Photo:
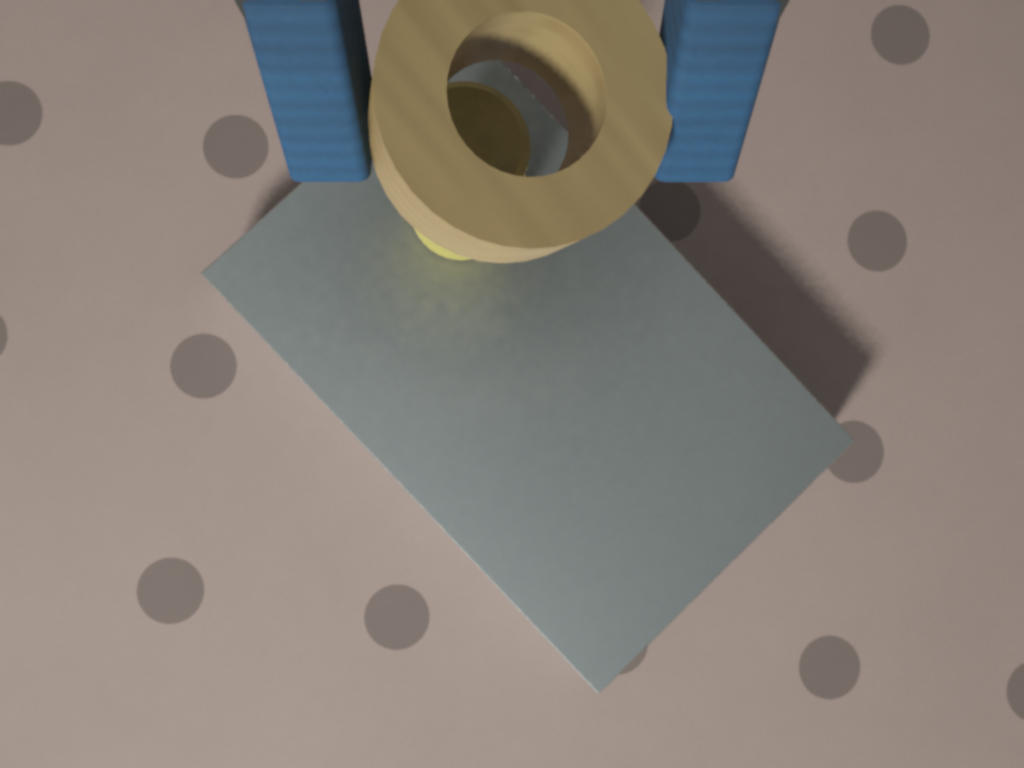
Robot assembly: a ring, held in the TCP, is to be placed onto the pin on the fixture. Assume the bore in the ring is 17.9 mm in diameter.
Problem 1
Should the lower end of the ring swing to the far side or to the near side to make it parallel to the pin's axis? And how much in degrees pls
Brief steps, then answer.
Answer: Lower end at (500,131)
10 mm back along its center line: (515,111)
If it were straight, that would be at (504,104)
The difference has a component of 5.0 px to the near side
At about 8.44 px/mm, that's 5.0 / 8.44 = 0.6 mm
Its back end leans asin(0.6 / 10) = 3° that way, so its lower end points to the far side
=> near side, 3 degrees

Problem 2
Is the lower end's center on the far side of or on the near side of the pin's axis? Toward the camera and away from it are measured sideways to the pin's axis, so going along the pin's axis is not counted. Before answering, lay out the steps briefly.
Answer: Lower end at (500,131), pin at (464,143)
Gap along the axis ≈ 2.5 mm
Pushed straight on, it lands at (499,137)
Its miss has a component of 10.3 px to the far side
Scale that way ≈ 7.58 px/mm
Offset = 10.3 / 7.58 = 1.4 mm
=> far side

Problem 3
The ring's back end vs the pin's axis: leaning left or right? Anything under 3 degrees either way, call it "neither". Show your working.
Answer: Lower end at (500,131)
10 mm back along its center line: (515,111)
If it were straight, that would be at (504,104)
The difference has a component of 11.3 px right
At about 8.58 px/mm, that's 11.3 / 8.58 = 1.3 mm
Its back end leans asin(1.3 / 10) = 7° that way, so its lower end points left
=> right

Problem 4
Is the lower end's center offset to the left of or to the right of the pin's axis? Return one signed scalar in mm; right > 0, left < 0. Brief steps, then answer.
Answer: Lower end at (500,131), pin at (464,143)
Gap along the axis ≈ 2.5 mm
Pushed straight on, it lands at (499,137)
Its miss has a component of 33.3 px right
Scale that way ≈ 7.7 px/mm
Offset = 33.3 / 7.7 = 4.3 mm
=> 4.3
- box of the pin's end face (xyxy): [407, 86, 522, 200]
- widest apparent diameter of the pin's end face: 116 px
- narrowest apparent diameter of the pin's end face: 113 px
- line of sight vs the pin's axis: 17 degrees
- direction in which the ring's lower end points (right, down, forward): [-0.19, -0.04, 0.98]
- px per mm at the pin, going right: 7.7
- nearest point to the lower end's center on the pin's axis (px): (465,137)
